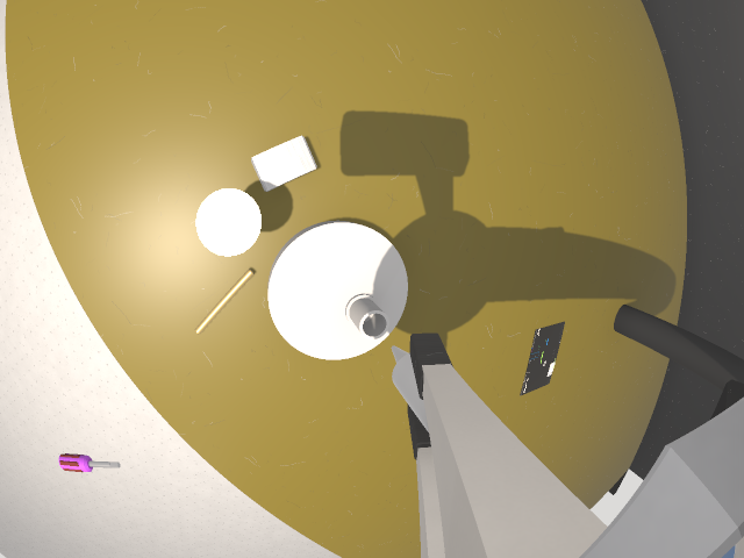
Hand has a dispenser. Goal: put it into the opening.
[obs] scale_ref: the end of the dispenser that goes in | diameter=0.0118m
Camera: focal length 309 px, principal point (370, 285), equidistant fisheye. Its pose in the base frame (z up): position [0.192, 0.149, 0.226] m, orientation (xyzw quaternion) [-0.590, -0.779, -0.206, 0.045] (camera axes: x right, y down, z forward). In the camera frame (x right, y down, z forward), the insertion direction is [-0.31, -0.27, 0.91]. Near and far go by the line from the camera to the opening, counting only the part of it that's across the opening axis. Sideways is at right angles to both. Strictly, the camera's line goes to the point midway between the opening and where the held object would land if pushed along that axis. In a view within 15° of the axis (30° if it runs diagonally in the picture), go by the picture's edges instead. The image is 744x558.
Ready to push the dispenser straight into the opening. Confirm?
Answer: Yes. It's lined up and straight, so guide it straight in.
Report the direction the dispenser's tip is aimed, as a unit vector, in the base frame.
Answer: [-0.01, 0.00, -1.00]
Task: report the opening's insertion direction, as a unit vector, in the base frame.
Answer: [0.00, 0.00, -1.00]
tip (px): (393, 347)
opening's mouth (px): (374, 325)
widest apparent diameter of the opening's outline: 25 px
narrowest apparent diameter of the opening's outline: 22 px
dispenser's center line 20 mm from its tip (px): (410, 367)
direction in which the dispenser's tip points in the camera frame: [-0.31, -0.27, 0.91]
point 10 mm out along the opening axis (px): (380, 332)
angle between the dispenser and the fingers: 19 degrees
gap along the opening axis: 29.9 mm
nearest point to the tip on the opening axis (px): (394, 347)
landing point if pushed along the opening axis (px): (374, 325)
